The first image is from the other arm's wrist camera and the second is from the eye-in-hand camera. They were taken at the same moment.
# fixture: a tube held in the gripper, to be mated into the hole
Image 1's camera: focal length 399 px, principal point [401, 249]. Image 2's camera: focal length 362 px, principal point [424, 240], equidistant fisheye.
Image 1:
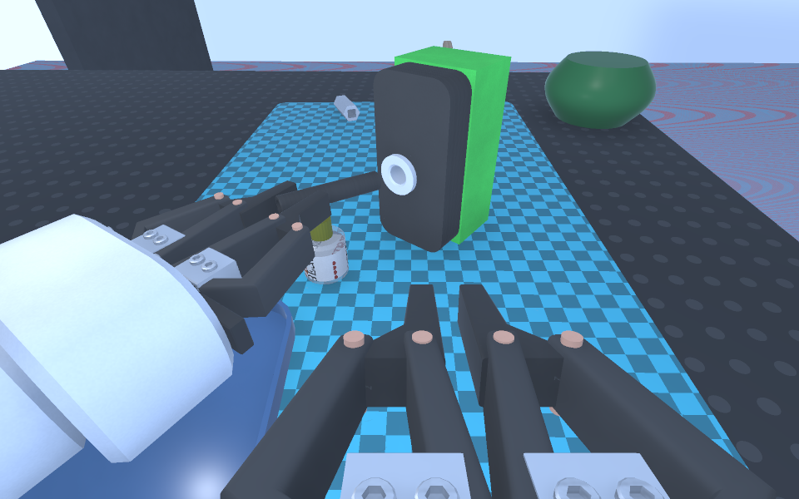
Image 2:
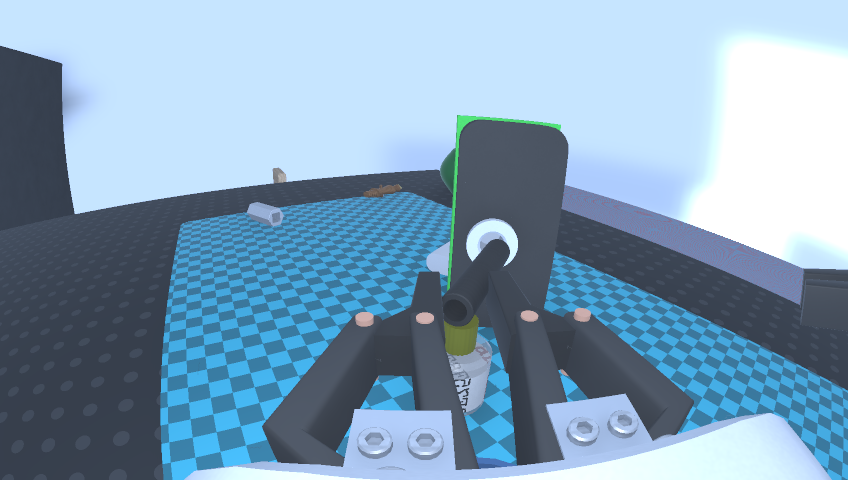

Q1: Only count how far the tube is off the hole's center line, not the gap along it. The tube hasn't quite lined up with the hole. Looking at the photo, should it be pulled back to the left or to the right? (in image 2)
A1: It should be pulled back to the left.
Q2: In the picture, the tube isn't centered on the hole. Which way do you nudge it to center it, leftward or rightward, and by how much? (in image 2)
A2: Leftward, 1.6 mm
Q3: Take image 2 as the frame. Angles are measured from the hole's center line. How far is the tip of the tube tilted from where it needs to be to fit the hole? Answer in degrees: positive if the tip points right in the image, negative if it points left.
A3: +17°
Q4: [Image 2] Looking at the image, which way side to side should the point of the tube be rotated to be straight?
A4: Left
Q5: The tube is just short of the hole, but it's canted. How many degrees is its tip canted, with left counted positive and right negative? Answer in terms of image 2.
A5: -17°
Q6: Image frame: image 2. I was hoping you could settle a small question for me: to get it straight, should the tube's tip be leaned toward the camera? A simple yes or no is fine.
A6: Yes
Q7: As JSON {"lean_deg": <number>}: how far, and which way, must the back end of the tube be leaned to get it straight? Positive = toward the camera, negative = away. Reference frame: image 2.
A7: {"lean_deg": -9}
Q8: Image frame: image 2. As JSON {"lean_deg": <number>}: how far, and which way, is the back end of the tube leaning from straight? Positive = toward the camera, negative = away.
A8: {"lean_deg": 9}
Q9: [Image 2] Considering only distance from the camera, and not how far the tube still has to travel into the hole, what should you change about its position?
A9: Move it farther from the camera
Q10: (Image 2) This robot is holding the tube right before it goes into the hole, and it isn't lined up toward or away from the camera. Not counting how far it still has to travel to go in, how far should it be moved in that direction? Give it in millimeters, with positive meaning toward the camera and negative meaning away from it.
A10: -4.2 mm
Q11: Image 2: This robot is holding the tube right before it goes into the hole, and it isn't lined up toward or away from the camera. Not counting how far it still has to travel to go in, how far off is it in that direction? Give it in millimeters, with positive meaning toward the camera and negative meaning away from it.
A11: +4.2 mm
